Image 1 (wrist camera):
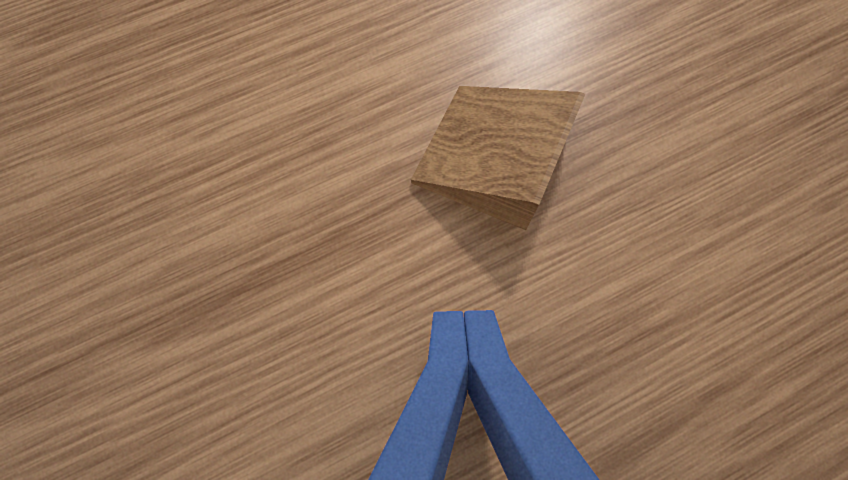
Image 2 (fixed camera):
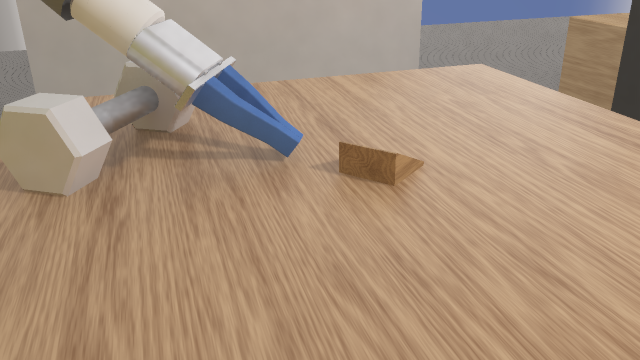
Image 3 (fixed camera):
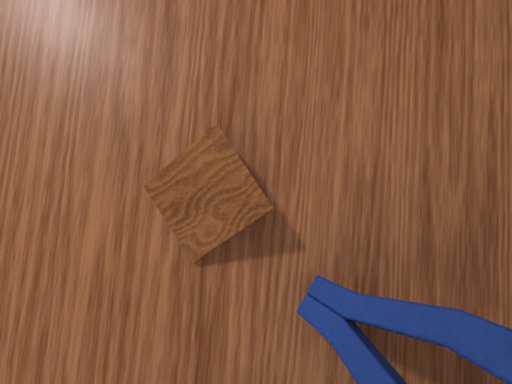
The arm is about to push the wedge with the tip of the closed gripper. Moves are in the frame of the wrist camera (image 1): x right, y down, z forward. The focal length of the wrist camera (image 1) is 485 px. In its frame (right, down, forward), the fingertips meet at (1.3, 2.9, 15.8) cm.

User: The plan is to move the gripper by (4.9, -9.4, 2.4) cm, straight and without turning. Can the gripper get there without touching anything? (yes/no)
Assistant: no

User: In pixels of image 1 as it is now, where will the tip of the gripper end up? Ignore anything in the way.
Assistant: (587, 66)

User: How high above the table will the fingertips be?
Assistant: 1.7 cm

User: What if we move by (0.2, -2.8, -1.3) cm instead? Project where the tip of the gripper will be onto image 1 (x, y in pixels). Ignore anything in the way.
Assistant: (473, 243)

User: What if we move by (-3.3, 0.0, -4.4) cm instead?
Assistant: (335, 364)
